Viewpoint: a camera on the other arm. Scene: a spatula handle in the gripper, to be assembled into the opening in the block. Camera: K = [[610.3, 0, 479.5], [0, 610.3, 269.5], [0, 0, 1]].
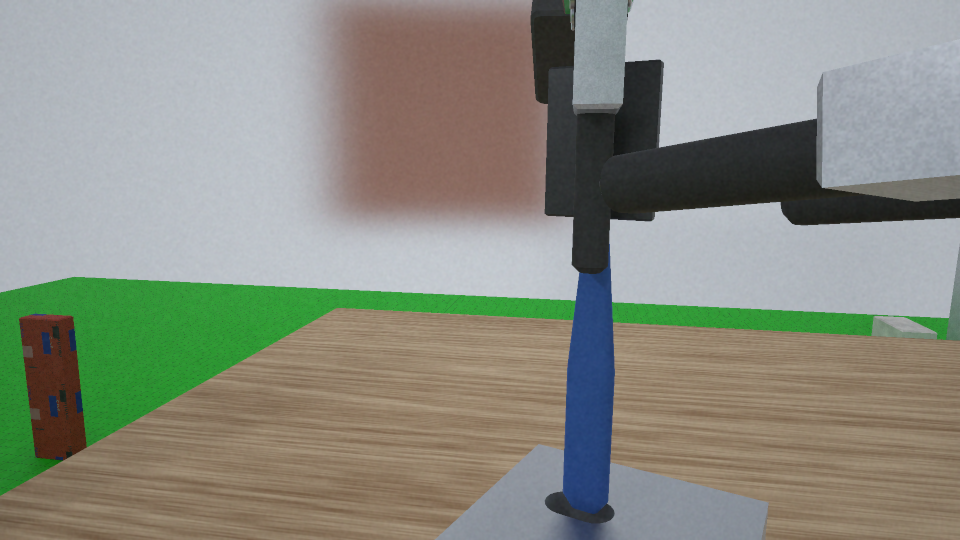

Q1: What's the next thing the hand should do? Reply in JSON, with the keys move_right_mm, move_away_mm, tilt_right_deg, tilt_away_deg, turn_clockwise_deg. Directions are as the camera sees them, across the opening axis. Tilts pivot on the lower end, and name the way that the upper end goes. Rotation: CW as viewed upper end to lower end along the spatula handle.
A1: {"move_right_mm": -1.6, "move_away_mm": 0.7, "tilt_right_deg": 0, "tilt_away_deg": 0, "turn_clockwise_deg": 0}
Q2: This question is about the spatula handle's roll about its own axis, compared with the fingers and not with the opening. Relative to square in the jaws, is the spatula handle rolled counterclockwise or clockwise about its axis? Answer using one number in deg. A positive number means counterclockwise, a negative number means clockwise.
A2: -21
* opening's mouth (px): (579, 506)
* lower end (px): (584, 508)
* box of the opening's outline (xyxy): [544, 491, 614, 523]
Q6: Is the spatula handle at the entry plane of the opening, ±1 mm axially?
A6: yes
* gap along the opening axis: 0.2 mm
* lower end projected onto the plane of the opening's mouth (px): (584, 508)
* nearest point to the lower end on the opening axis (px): (579, 506)
